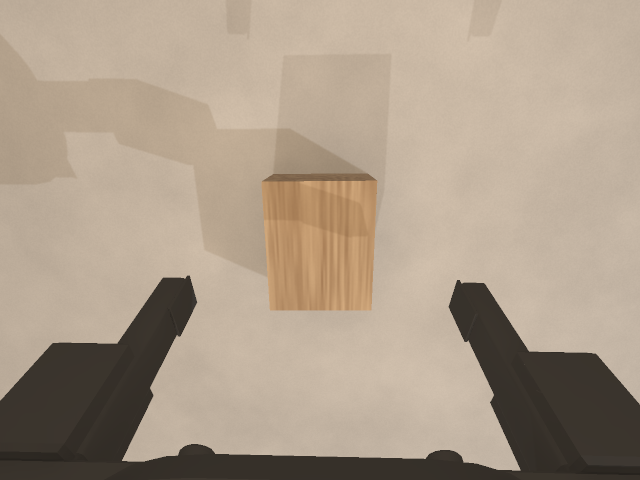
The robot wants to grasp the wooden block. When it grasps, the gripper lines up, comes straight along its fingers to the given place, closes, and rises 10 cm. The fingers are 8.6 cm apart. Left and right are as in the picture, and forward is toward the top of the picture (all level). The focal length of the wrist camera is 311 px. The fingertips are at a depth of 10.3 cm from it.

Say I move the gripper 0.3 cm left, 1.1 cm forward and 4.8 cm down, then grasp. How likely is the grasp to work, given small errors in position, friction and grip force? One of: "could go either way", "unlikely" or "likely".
likely

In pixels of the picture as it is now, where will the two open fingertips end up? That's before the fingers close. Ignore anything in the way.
[225, 222] and [409, 224]
